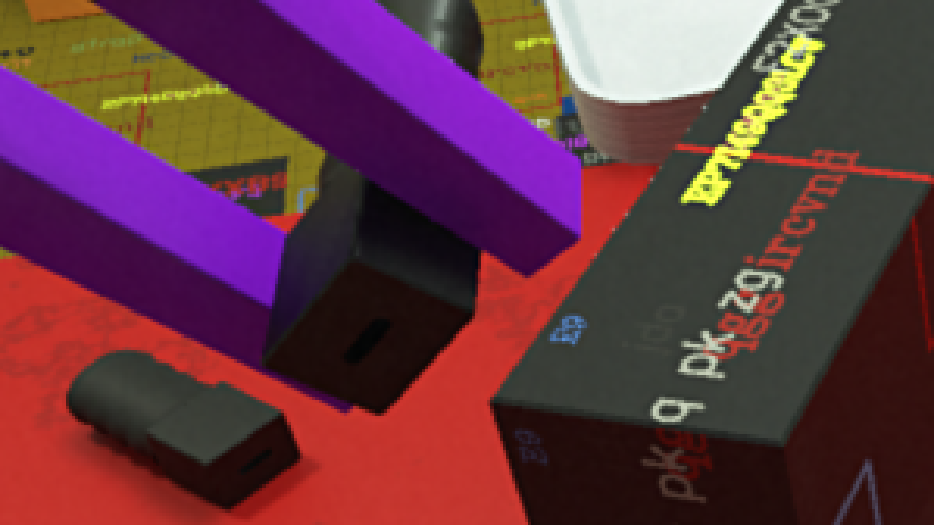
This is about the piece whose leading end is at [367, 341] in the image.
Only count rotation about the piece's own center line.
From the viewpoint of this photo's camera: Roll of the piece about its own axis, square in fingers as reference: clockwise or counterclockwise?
counterclockwise

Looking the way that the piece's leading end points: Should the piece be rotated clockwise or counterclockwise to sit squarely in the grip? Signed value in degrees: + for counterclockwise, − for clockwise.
10

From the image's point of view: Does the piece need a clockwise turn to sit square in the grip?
yes
